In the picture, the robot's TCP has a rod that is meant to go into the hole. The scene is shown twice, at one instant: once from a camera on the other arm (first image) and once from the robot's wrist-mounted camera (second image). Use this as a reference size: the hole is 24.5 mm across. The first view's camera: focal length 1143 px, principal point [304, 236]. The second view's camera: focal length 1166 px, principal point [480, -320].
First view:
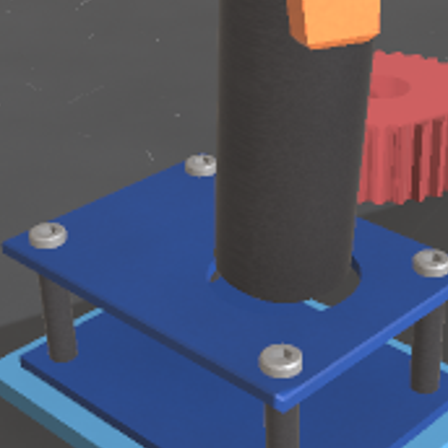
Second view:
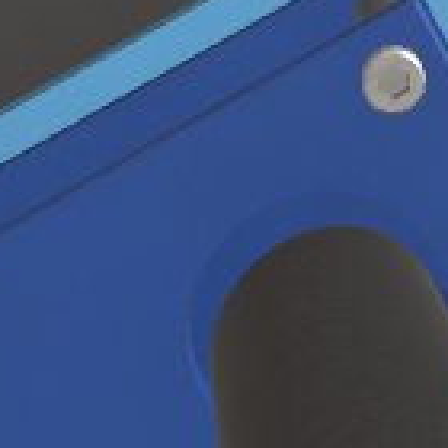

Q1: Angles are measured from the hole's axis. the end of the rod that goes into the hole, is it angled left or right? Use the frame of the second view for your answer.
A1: left

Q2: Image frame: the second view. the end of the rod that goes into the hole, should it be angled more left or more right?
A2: right
